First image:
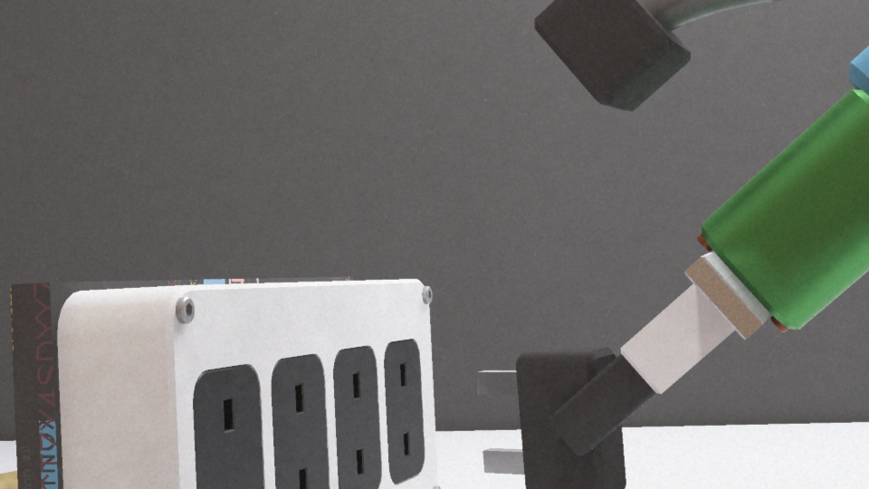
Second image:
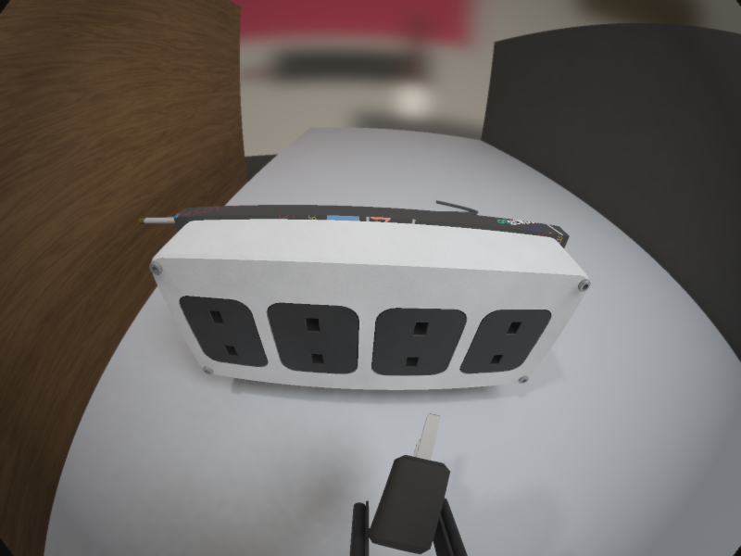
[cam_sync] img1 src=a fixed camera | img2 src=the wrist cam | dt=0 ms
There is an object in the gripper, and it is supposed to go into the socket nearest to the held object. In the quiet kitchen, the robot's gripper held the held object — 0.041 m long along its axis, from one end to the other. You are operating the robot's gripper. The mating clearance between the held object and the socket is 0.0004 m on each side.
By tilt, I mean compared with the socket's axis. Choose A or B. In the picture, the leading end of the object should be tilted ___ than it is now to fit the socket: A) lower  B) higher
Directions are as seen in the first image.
A
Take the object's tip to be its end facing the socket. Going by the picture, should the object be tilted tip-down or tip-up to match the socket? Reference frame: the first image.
tip-down
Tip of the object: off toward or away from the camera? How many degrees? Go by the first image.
Away, 19°
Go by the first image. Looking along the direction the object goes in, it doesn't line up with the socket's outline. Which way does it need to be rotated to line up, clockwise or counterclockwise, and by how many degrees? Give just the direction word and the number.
clockwise 3
